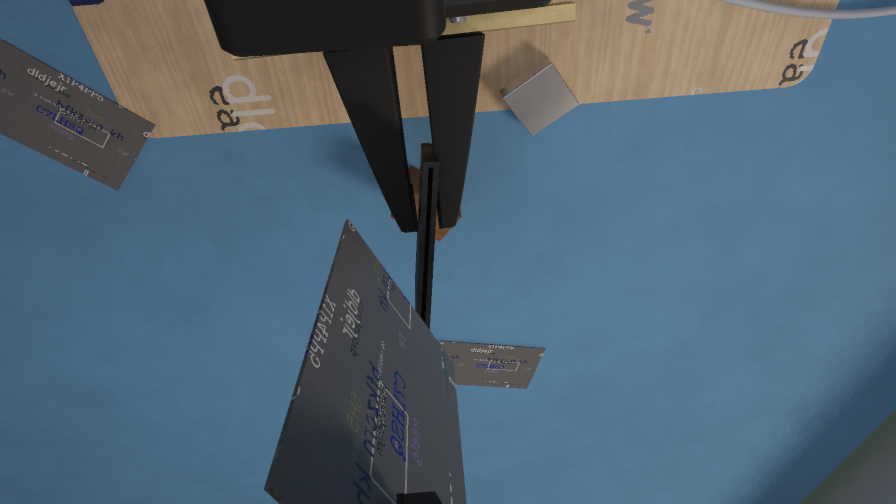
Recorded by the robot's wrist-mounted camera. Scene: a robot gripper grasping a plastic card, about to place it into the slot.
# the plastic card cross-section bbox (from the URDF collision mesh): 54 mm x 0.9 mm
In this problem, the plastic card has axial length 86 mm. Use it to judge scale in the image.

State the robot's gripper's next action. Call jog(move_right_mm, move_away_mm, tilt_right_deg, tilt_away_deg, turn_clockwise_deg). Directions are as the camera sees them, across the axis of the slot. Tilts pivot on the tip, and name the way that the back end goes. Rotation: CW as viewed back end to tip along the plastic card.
jog(7.3, -2.8, 1, -7, 35)
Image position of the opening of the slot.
x=426, y=249
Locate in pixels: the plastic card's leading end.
x=403, y=296
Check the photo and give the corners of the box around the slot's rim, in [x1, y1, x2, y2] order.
[420, 170, 433, 322]
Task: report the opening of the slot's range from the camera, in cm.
18.8 cm
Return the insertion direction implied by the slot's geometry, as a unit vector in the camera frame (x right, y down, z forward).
[-0.06, -0.31, 0.95]
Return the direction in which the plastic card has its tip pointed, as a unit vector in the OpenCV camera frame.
[-0.05, -0.43, 0.90]
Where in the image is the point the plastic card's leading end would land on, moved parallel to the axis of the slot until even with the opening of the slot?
x=404, y=258
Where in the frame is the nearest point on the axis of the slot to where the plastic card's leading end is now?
x=429, y=286
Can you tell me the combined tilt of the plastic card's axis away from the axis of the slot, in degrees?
8
